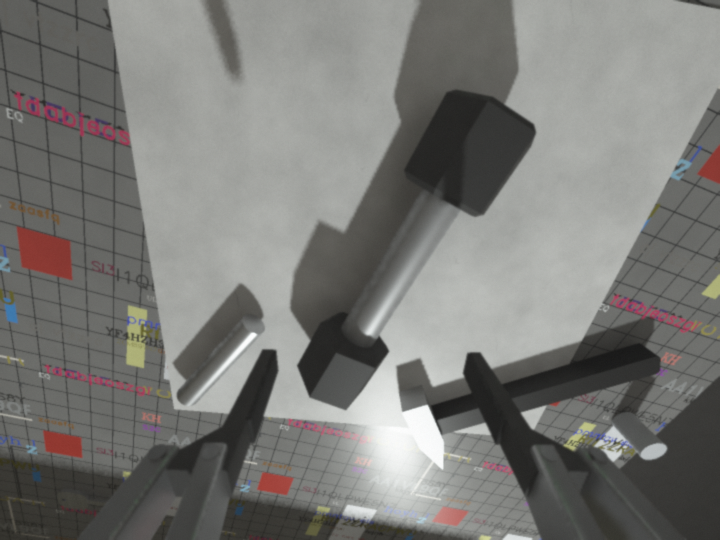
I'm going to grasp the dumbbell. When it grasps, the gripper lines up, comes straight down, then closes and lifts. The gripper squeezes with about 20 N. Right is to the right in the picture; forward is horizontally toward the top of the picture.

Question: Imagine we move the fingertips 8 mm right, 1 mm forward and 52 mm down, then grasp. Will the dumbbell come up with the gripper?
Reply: No
